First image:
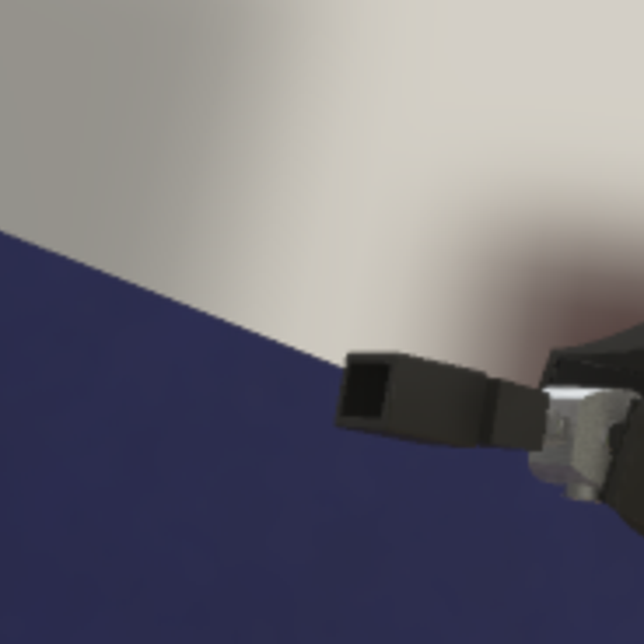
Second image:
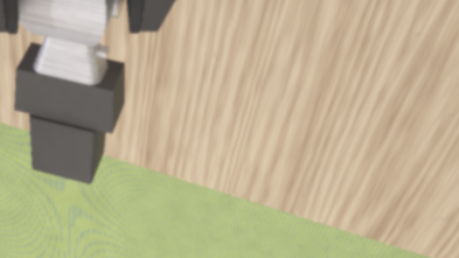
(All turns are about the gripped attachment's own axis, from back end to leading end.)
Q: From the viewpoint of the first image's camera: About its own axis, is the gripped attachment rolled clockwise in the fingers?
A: no
